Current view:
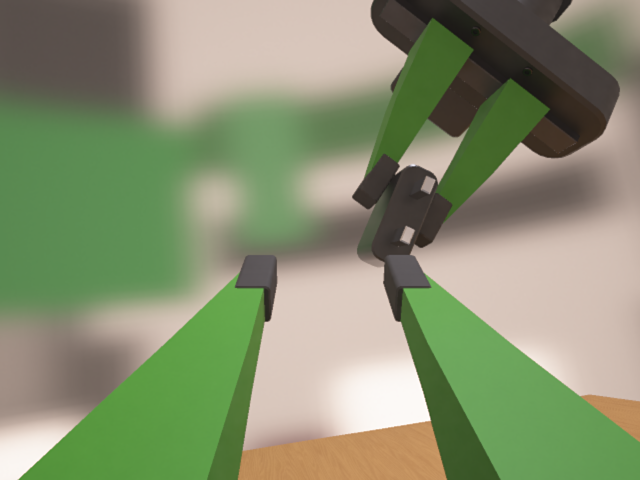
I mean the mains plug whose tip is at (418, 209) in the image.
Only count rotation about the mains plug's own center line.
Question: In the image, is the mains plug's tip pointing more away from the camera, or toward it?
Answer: Toward
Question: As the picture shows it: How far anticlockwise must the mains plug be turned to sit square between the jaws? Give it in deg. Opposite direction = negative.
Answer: -12
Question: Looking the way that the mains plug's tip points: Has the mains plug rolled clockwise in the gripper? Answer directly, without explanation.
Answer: Yes
